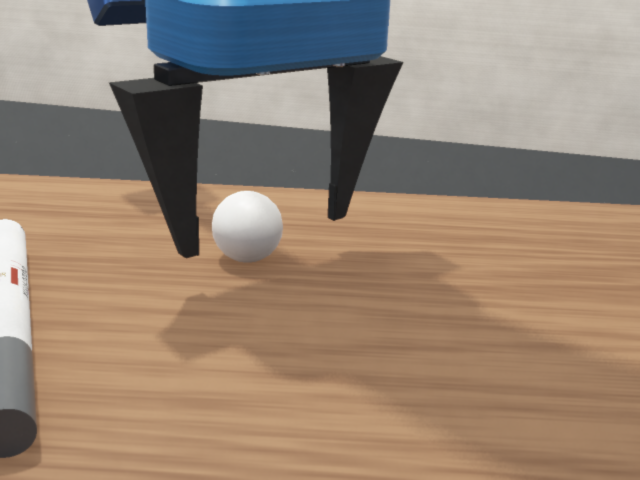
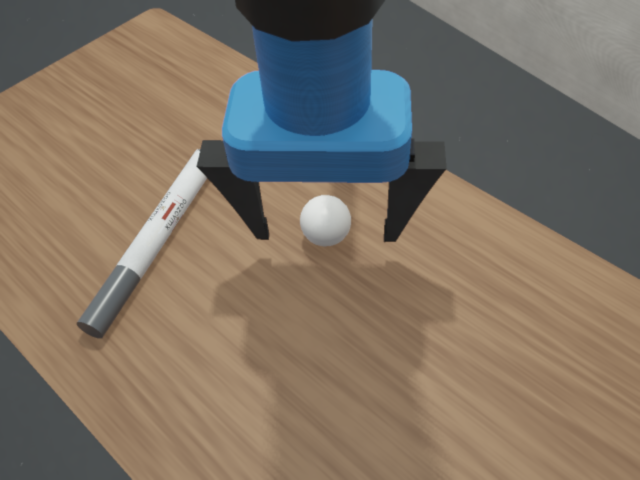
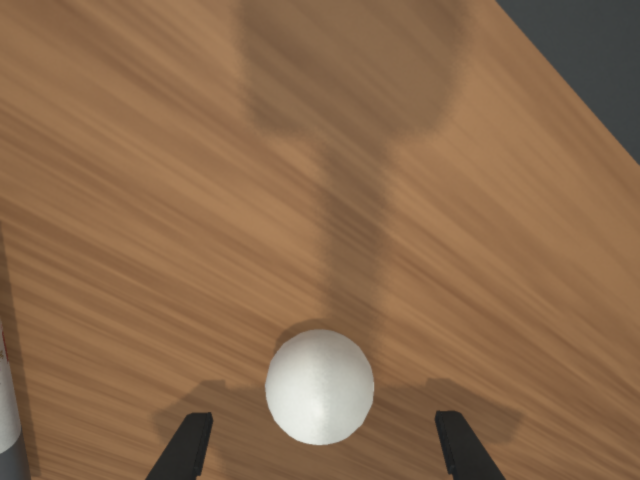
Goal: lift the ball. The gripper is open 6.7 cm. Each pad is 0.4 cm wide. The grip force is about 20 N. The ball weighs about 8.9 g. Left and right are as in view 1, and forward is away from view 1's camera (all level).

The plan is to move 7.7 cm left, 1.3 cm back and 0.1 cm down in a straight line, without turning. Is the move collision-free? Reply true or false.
false
